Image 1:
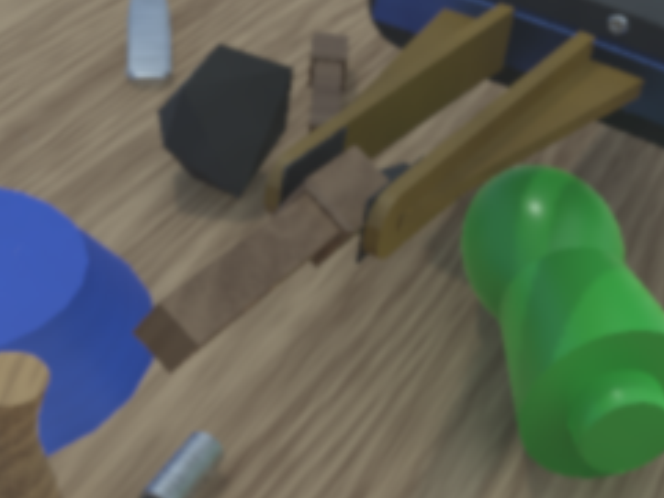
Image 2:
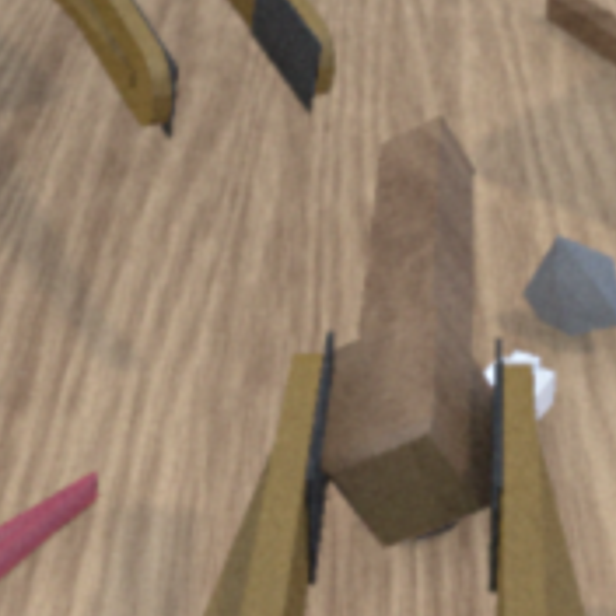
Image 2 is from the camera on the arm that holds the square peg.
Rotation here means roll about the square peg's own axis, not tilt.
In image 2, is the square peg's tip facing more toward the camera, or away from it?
Away

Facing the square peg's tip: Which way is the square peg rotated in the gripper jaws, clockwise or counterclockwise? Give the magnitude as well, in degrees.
30.6 degrees clockwise

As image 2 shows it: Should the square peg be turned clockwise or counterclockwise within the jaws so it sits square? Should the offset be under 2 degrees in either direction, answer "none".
Clockwise

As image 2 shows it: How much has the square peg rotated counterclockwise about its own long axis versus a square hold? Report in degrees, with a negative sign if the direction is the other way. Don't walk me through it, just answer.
+30.6

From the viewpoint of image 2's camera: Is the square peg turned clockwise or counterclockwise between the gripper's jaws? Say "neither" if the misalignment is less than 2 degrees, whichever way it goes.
Counterclockwise
